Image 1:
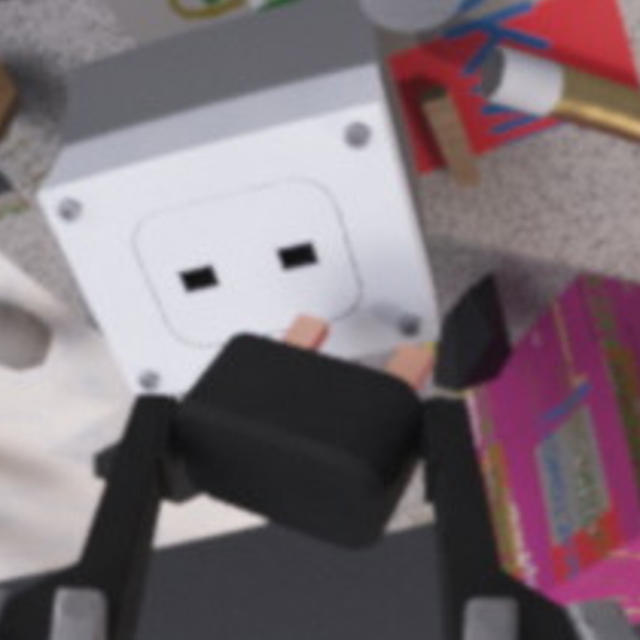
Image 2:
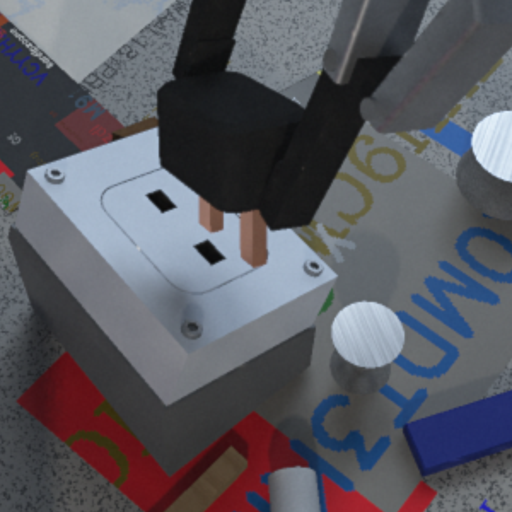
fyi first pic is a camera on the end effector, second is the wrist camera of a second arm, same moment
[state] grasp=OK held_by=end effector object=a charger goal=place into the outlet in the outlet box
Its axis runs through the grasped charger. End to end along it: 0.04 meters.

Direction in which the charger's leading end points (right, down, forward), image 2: [0.00, 0.91, 0.41]
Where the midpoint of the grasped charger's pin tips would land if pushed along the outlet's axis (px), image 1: [365, 282]
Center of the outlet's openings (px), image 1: [247, 267]
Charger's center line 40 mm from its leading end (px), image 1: [271, 484]
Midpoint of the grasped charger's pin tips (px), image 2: [231, 244]
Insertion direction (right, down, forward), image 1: [0.02, -0.61, 0.79]
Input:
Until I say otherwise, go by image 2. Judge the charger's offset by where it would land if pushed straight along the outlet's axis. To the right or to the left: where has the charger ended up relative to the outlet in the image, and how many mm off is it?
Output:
To the right, 13 mm
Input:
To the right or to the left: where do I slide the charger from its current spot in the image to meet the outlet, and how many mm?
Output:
To the left, 13 mm
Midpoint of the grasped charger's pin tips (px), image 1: [366, 337]
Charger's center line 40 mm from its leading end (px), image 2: [230, 96]
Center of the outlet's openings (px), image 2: [185, 226]
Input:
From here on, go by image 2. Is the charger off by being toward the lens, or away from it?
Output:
Toward the lens, 21 mm.
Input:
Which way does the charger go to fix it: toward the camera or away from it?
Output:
Away from the camera, 21 mm.
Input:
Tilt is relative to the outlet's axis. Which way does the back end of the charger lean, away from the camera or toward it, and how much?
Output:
Away from the camera, 14 degrees.
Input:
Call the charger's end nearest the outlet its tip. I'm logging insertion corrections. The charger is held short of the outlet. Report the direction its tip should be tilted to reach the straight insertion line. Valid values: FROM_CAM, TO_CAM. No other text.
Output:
FROM_CAM
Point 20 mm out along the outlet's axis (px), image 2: [203, 175]
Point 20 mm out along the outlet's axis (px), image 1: [237, 322]
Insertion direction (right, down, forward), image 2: [-0.29, 0.71, 0.64]
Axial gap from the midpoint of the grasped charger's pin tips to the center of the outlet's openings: 20 mm
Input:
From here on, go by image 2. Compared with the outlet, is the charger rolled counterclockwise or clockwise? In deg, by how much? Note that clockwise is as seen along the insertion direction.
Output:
Clockwise, 15°
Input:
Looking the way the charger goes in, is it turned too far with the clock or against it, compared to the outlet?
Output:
With it
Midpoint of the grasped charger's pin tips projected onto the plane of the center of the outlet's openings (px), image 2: [210, 294]
